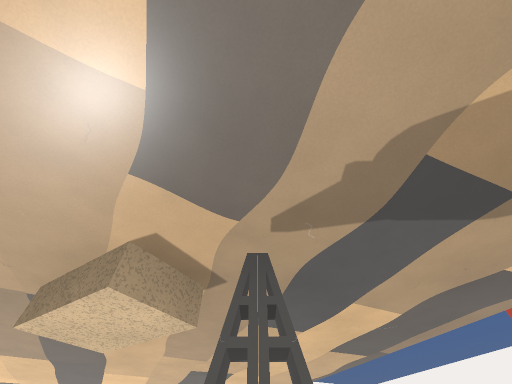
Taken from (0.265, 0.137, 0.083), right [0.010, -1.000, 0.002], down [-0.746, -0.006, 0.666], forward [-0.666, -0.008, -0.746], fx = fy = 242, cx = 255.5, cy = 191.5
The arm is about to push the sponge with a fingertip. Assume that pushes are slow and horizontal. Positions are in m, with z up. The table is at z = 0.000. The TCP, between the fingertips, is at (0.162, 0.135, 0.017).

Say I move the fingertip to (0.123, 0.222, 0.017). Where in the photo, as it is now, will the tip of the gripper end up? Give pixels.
(107, 296)

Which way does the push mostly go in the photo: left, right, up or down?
left

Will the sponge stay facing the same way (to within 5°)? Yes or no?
No
